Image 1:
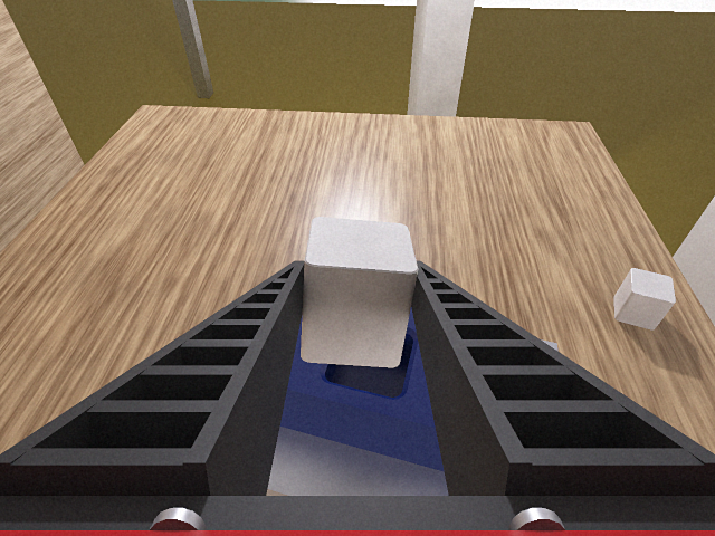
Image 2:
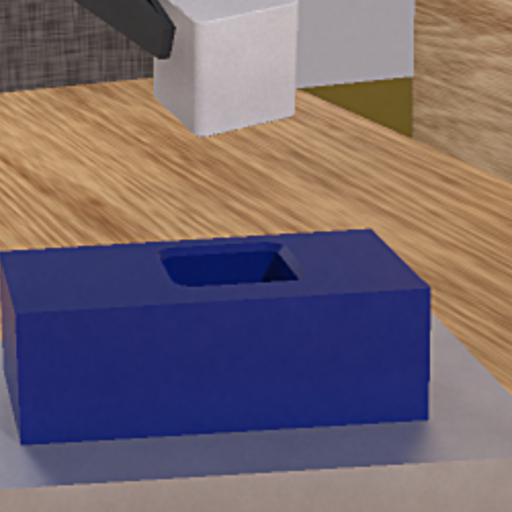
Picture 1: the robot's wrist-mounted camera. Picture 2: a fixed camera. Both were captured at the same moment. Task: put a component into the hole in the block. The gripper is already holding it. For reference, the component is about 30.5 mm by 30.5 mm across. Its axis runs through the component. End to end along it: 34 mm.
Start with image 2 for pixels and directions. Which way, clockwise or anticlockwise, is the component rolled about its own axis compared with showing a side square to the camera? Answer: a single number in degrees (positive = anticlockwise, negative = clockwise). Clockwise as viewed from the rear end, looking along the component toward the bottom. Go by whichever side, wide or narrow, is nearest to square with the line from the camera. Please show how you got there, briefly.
Across its bottom, its midline runs from (174,115) to (270,93)
Square to the camera, that would run from (169,104) to (277,104)
So it's rolled about 27° anticlockwise
Answer: 27

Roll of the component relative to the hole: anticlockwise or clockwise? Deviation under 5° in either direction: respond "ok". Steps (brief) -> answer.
Across its bottom, its midline runs from (174,115) to (270,93)
Matched to the hole, that would run from (170,109) to (276,99)
So it's rolled about 16° anticlockwise
Answer: Anticlockwise

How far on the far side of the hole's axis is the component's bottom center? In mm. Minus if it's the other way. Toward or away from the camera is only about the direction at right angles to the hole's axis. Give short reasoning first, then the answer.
Image 2: bottom at (223,104), hole at (230,263)
Image 1: bottom at (350,333), hole at (370,354)
Let g be the gap along the axis, d the offset away from image 2's camera, and s the offset to the right in image 2
s ≈ -1.6 mm
In image 2 it looks 44.3 mm out along the axis: 0.95 g + 0.3 d = 44.3
In image 1 it looks 6.4 mm out along the axis: 0.56 g - 0.76 d + 0.33 s = 6.4
Solving: g = 40.2 mm, d = 20.5 mm
Answer: 20.5

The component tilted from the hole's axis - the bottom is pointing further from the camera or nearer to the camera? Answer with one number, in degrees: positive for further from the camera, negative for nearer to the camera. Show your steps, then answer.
If it were straight, the component would be seen about 78° from end-on
It's seen about 63° from end-on
Its rear end leans 78 - 63 = 15° nearer to the camera, so its bottom points further from the camera
Answer: 15
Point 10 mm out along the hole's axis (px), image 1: (371,340)
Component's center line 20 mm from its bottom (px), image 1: (356,282)
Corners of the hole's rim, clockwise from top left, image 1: (345,317), (415,332), (400,397), (321,377)
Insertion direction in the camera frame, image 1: [0.00, 0.71, 0.71]
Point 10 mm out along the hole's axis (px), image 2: (230,228)
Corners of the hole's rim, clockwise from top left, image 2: (161,250), (276,243), (303,277), (181,285)
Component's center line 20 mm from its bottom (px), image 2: (223,39)
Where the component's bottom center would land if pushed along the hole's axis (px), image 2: (224,241)
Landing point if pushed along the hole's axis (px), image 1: (351,395)

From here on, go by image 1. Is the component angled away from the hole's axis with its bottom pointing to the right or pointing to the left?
Left

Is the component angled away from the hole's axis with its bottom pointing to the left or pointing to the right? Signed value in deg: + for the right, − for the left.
-5

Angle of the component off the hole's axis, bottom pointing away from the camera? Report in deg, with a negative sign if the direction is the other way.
-14

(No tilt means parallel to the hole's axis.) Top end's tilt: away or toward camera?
away

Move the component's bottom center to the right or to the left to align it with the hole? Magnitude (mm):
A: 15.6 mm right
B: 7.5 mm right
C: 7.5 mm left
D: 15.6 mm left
B
